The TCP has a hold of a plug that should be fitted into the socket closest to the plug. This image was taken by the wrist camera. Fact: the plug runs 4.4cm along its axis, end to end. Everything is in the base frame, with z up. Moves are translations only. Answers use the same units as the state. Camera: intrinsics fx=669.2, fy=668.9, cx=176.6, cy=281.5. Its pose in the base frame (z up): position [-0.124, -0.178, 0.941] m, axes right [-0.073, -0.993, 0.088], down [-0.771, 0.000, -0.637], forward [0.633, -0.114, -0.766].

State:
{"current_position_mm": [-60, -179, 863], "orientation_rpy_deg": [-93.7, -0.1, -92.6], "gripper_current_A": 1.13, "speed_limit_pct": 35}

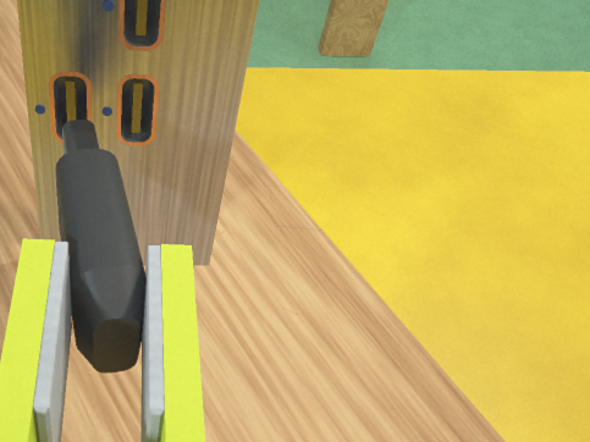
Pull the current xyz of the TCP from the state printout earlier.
[-60, -179, 863]

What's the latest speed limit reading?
35%

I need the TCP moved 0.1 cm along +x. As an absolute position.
[-59, -179, 863]
